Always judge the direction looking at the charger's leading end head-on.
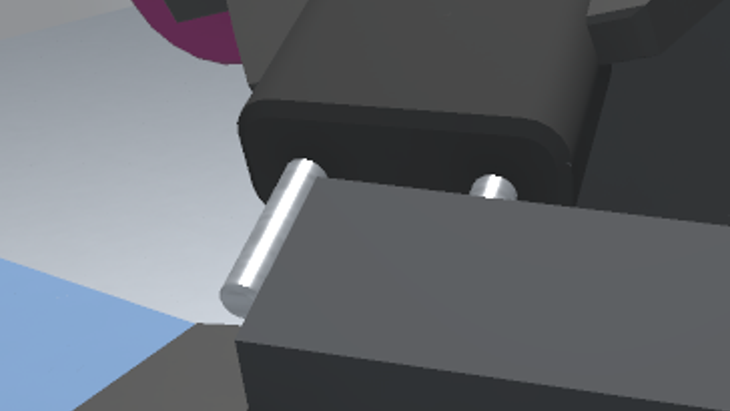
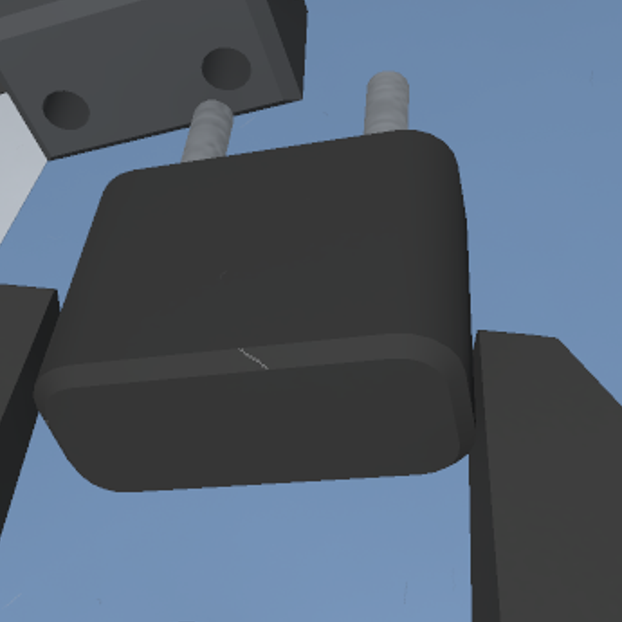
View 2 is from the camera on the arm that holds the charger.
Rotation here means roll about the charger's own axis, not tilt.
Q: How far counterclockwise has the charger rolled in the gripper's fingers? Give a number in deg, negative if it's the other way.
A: -15.9
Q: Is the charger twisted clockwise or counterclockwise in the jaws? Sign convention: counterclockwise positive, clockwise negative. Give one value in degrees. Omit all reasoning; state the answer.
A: -15.9
